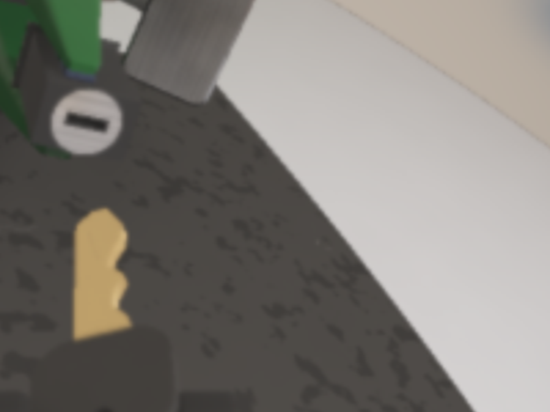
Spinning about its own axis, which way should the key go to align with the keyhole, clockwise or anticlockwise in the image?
It should go clockwise.
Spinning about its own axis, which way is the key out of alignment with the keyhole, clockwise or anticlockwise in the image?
It's out anticlockwise.
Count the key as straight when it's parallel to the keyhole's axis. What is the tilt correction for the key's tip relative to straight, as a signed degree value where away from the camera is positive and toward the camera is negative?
+3°
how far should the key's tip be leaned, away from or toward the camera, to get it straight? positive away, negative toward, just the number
+3°
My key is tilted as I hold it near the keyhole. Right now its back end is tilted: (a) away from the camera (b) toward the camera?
a
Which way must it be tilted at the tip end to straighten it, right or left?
left
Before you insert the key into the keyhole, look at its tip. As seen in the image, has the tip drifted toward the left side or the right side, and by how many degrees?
The right side, 9 degrees
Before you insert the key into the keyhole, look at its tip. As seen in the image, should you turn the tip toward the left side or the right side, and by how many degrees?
The left side, 9 degrees
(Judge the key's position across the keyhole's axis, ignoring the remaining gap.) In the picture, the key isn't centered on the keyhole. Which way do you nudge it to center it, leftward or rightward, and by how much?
Rightward, 3.2 mm
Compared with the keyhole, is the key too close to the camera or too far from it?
Too far
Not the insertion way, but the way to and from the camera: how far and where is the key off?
6.2 mm too far from the camera
